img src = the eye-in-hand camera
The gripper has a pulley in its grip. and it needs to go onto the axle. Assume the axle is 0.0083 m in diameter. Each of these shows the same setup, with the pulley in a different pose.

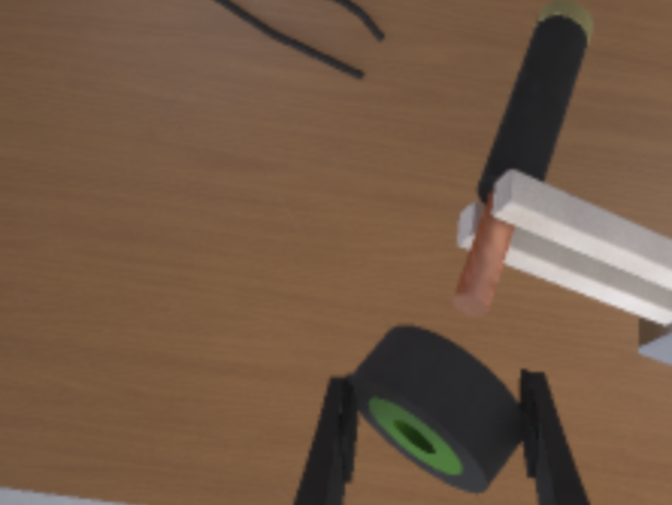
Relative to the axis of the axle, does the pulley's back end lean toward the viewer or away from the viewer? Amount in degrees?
4° away
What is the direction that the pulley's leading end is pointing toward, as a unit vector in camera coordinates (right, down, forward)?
[0.59, -0.73, 0.35]

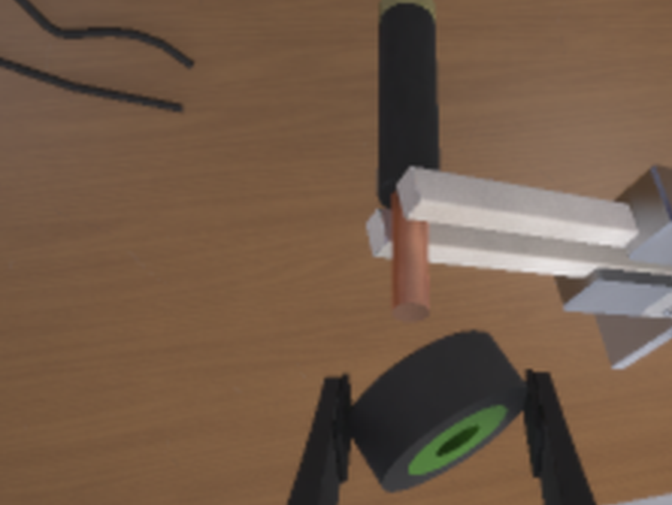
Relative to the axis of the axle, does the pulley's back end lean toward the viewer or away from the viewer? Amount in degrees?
3° away
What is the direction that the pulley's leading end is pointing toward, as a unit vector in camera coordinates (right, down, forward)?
[-0.54, -0.78, 0.33]

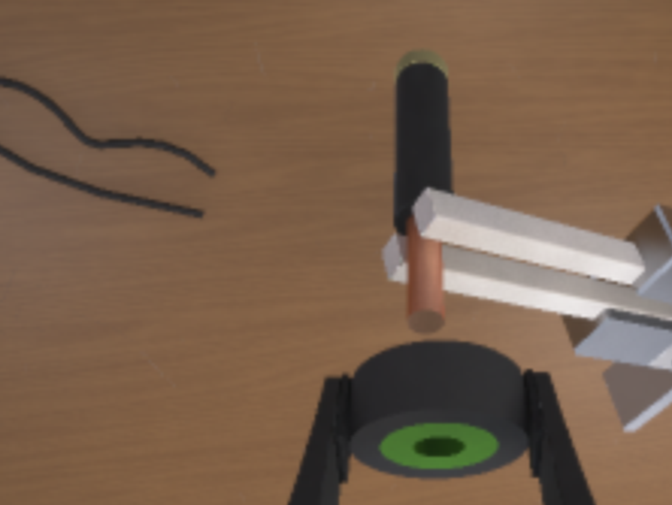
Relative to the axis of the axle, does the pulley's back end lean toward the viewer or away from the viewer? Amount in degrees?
8° away
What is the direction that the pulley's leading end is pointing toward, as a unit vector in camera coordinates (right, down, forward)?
[-0.03, -0.88, 0.48]

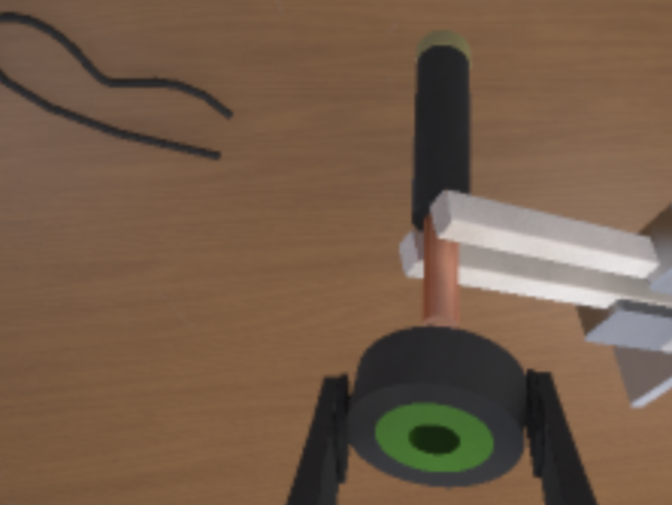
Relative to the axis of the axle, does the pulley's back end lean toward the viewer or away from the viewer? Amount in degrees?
9° toward
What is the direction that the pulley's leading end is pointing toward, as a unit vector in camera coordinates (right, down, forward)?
[0.11, -0.76, 0.64]

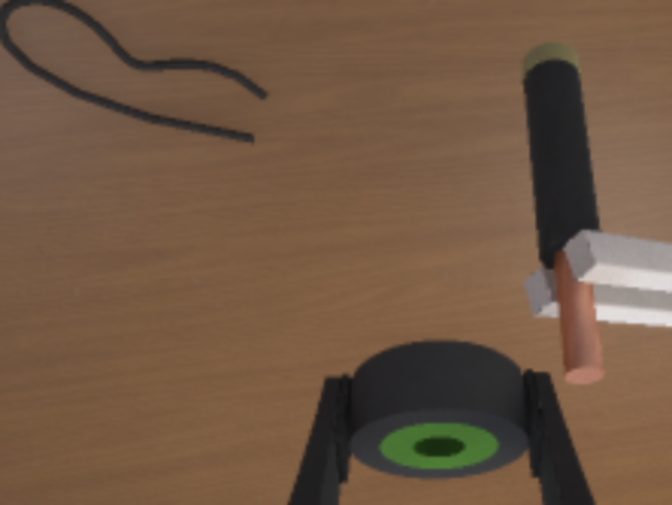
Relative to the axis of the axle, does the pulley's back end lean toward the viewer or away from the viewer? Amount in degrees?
1° toward
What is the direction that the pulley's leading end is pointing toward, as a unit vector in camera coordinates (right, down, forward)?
[-0.03, -0.88, 0.48]

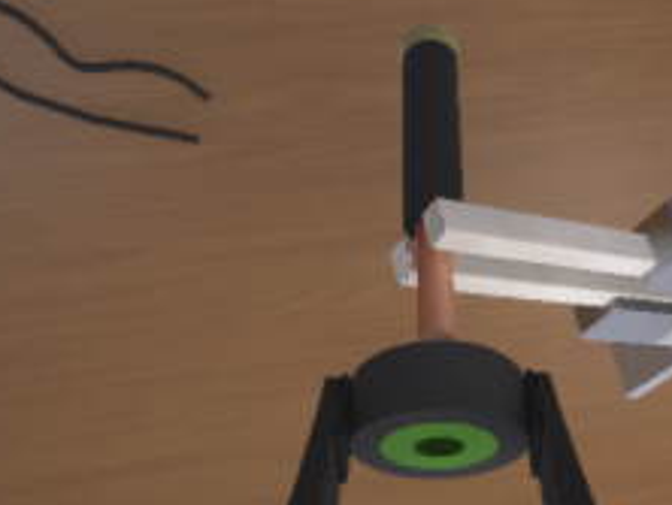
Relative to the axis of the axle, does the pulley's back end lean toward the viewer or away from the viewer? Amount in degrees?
0°
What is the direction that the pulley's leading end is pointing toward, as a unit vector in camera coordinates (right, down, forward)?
[-0.03, -0.88, 0.48]
